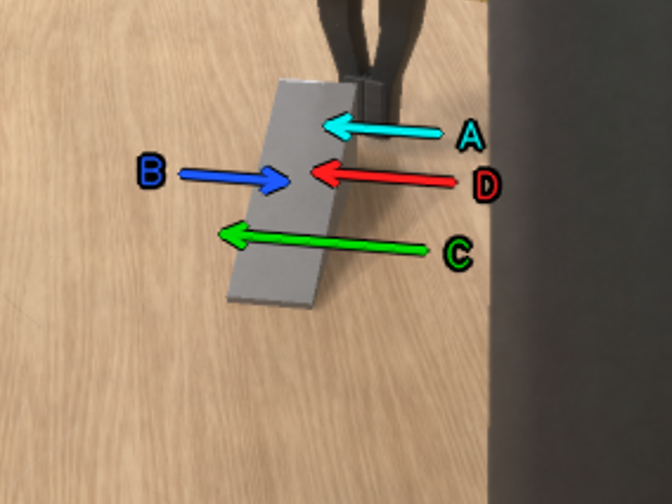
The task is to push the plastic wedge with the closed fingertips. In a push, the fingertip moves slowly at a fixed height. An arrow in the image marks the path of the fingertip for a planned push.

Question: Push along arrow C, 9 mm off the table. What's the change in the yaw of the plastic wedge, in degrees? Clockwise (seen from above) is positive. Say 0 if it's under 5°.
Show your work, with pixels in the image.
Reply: The push goes from [423, 250] to [224, 234].
In the image, it goes mostly left.
The center of mass is at [302, 181]. Projected to the push's height, it's at [302, 192].
The push's line passes below the center of mass.
Pushing left, below the center of mass, turns it clockwise.
Answer: 48
